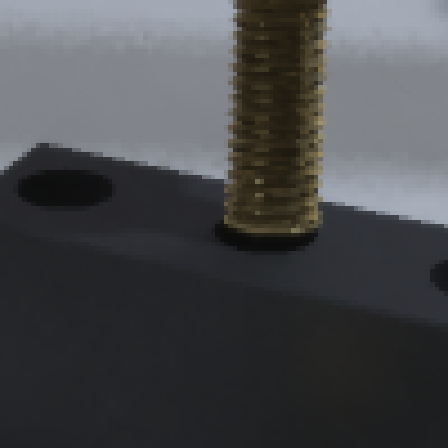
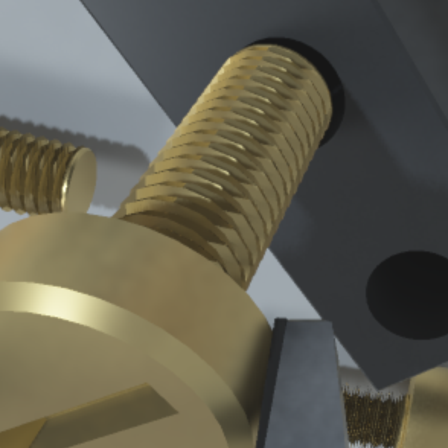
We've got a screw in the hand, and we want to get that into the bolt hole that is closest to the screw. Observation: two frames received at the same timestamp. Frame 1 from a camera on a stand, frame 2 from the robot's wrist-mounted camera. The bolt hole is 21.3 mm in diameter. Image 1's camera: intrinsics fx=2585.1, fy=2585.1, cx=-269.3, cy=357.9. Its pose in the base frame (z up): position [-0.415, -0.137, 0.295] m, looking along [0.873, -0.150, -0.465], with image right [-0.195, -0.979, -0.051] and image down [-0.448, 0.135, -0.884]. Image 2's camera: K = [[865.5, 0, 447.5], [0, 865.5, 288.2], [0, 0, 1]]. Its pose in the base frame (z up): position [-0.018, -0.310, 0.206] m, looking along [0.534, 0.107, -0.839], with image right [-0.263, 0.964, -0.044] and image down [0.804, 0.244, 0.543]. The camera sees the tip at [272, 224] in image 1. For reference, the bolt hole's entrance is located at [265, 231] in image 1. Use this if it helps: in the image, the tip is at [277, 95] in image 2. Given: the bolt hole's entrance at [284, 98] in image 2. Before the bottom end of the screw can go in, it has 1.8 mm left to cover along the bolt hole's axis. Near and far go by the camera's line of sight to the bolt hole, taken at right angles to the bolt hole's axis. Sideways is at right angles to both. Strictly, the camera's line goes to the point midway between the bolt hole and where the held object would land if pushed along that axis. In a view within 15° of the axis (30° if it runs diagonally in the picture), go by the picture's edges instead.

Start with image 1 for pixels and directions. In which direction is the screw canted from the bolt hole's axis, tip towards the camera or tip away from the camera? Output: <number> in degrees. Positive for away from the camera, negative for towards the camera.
-11
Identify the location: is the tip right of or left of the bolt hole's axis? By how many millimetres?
right, 1.3 mm
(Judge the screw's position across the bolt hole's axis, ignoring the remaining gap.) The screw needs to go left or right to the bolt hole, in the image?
Left
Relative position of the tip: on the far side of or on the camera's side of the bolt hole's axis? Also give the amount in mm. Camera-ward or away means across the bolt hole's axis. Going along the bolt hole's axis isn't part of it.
camera's side, 0.5 mm
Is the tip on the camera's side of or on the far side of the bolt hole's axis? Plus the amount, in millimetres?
camera's side, 0.5 mm
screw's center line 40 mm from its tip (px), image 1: [280, 33]
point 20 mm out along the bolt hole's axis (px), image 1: [269, 142]
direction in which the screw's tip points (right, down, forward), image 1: [0.02, 0.96, 0.29]
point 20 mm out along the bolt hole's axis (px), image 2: [257, 144]
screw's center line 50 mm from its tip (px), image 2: [161, 287]
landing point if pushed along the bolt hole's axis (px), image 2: [279, 91]
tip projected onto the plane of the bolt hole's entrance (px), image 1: [271, 233]
